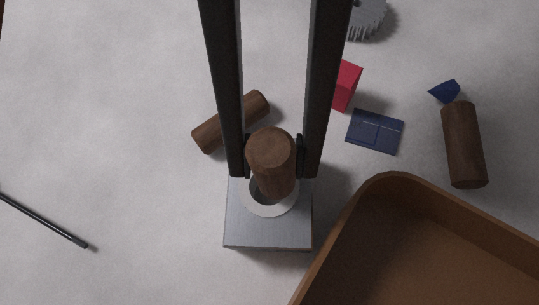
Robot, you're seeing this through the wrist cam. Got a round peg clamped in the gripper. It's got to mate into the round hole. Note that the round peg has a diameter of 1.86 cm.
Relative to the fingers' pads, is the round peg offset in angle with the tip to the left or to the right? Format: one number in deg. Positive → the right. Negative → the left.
3
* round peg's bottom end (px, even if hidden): (276, 182)
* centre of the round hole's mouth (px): (268, 185)
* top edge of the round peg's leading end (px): (276, 168)
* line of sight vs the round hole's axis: 14 deg
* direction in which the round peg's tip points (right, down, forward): [0.07, 0.32, 0.95]
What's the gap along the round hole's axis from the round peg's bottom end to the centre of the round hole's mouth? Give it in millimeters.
Unclear when looking along the axis: probably 0 to 7 mm. A look from the side would help.
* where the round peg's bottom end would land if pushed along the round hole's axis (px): (277, 183)
